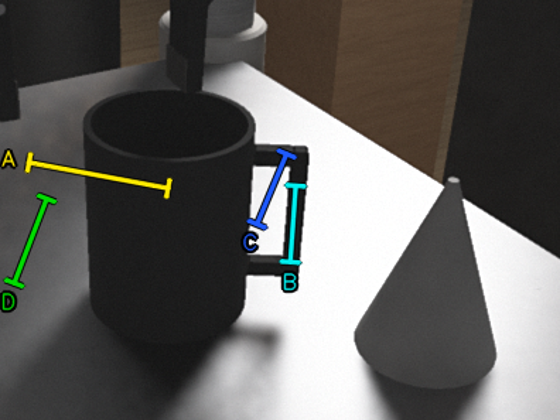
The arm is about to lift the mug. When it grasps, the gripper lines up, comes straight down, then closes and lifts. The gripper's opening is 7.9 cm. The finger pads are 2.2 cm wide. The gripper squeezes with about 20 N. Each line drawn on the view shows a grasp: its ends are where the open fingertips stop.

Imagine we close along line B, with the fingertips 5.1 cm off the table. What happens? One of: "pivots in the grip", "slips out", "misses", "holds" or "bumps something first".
holds
